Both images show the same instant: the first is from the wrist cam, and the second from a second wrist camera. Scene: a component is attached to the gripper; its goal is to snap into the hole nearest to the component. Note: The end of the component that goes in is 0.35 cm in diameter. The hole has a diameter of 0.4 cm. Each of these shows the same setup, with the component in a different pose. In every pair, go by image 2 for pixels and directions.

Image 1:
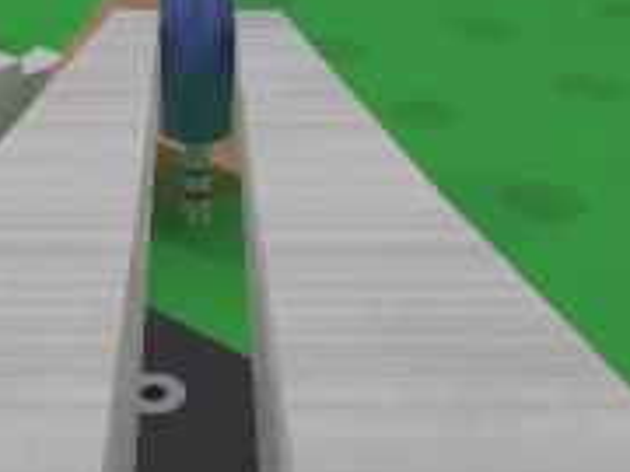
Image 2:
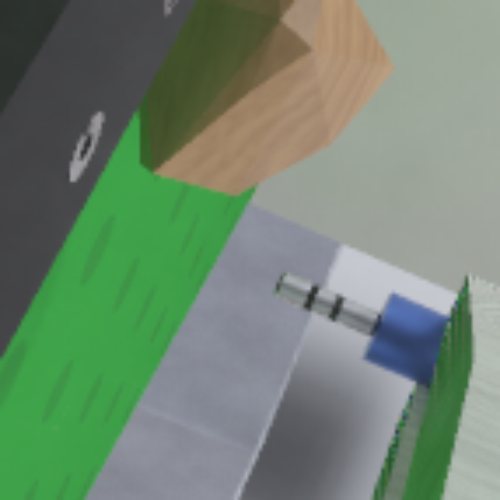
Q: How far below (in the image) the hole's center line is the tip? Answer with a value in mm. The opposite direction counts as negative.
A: +6.1

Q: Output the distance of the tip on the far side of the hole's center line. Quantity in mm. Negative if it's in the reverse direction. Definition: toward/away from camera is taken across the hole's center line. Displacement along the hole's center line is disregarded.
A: +1.9

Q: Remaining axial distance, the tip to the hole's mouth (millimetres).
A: 28.2 mm

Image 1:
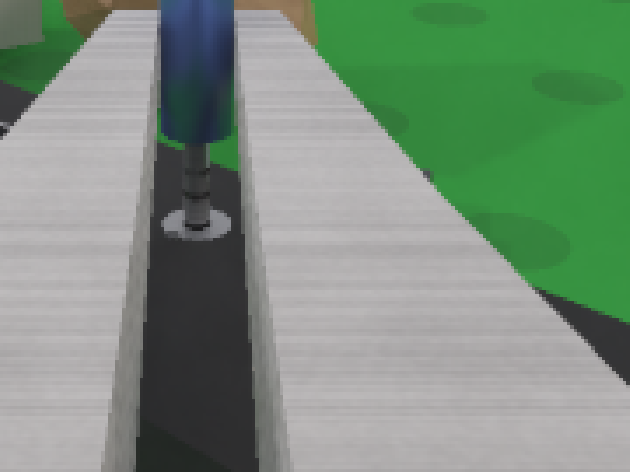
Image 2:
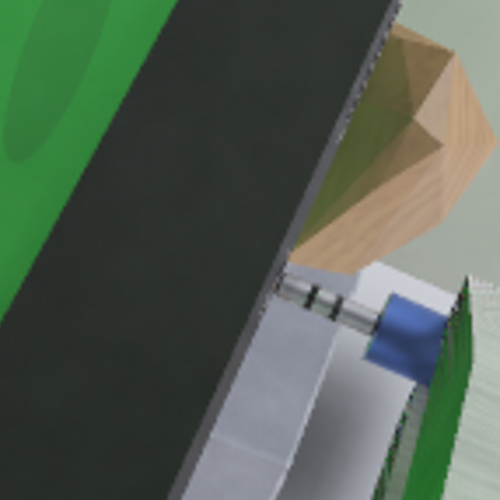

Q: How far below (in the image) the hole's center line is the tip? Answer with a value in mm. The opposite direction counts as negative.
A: 0.0

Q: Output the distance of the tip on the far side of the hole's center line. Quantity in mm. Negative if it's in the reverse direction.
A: 0.0

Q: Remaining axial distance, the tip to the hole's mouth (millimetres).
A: 0.3 mm

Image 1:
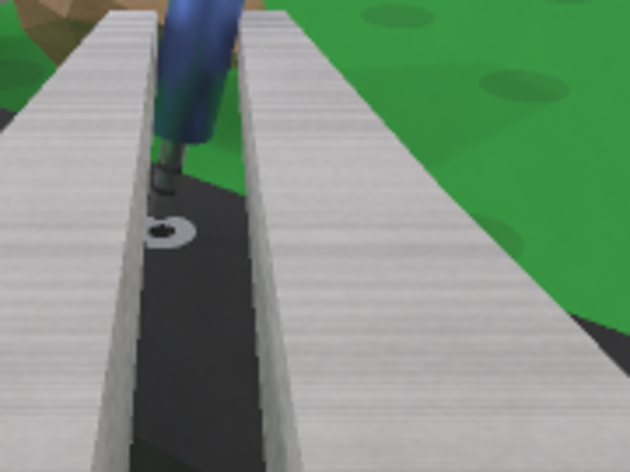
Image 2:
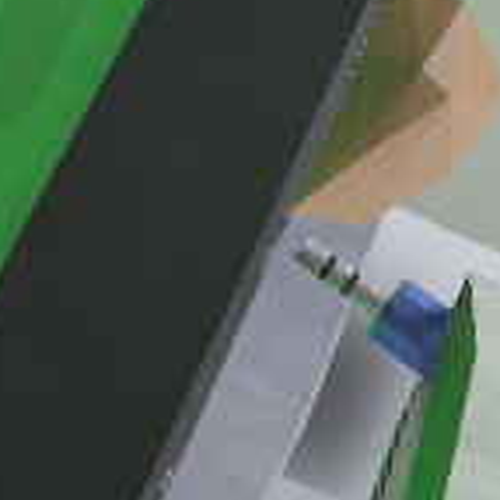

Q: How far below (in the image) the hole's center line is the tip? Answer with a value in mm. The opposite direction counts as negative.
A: -0.1

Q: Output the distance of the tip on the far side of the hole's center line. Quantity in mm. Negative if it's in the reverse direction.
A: -1.0

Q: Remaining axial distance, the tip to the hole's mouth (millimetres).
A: 3.0 mm

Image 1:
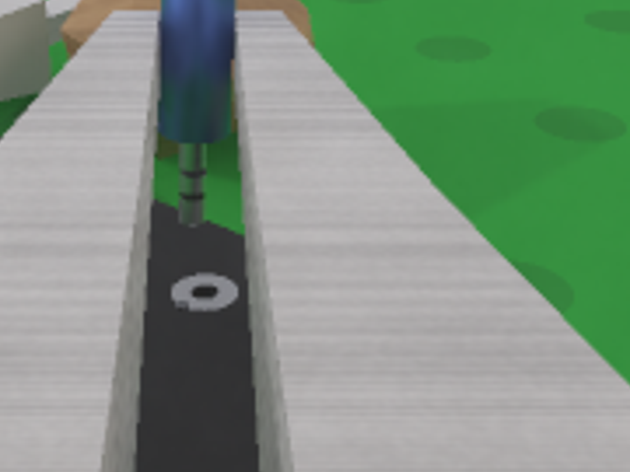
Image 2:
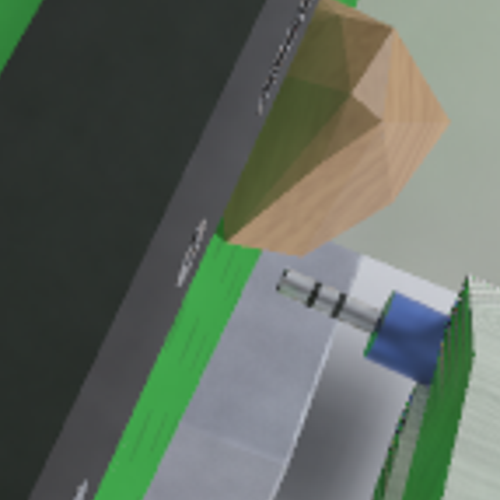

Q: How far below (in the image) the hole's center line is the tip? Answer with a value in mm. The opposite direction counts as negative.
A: -1.1

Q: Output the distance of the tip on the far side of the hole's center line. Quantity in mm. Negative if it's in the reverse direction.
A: -1.6

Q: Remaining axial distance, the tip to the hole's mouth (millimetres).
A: 11.7 mm

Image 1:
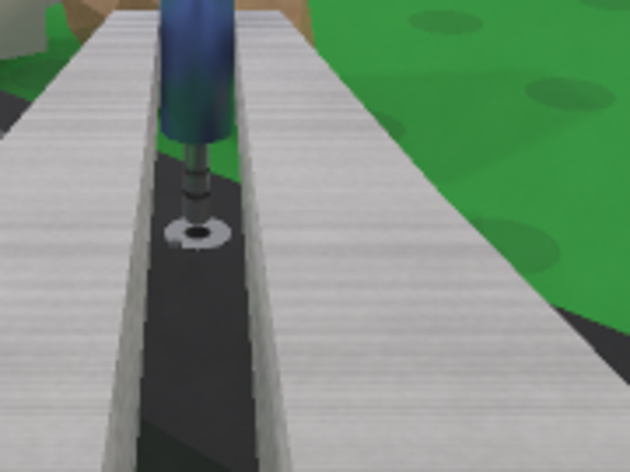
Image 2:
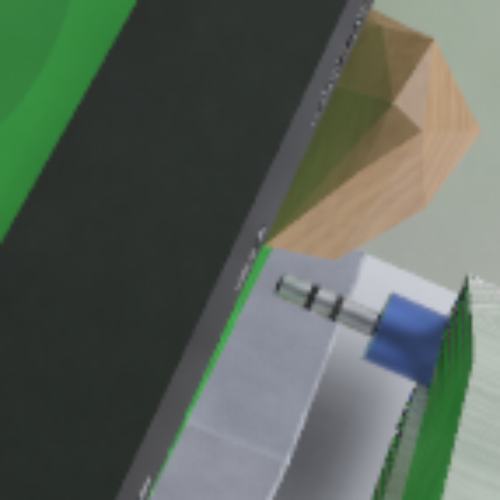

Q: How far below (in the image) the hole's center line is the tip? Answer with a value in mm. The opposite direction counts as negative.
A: +1.6

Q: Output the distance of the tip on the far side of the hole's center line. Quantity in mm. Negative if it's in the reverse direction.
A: -5.1

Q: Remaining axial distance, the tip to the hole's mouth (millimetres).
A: 4.7 mm
